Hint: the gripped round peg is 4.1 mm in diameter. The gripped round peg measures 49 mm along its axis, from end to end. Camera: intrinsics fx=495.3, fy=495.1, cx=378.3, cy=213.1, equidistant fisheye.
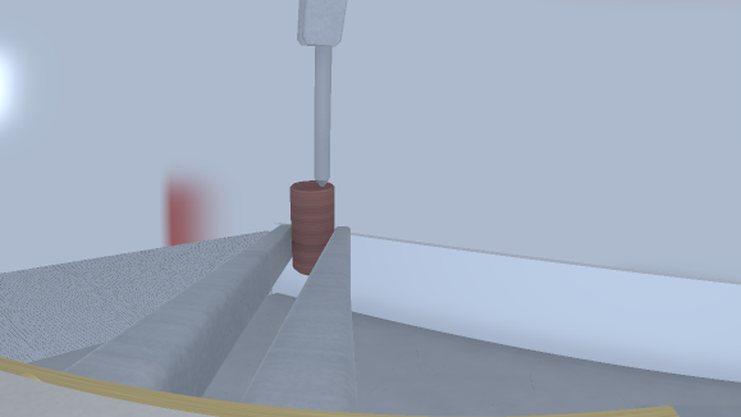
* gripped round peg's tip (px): (322, 186)
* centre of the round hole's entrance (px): (312, 185)
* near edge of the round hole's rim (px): (312, 187)
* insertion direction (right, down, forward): [-0.02, 0.95, 0.30]
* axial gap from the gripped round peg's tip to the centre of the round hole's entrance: 0 mm
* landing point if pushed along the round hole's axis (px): (322, 187)

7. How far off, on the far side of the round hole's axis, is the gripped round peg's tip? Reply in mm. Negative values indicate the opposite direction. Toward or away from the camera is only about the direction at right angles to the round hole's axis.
-2

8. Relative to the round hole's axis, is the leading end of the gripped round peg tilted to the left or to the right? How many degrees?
1° left

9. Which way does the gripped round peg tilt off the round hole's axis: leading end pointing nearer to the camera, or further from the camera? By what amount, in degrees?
7° further

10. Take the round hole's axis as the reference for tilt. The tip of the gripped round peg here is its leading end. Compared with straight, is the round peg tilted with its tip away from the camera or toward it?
It's tilted with its tip away from the camera.
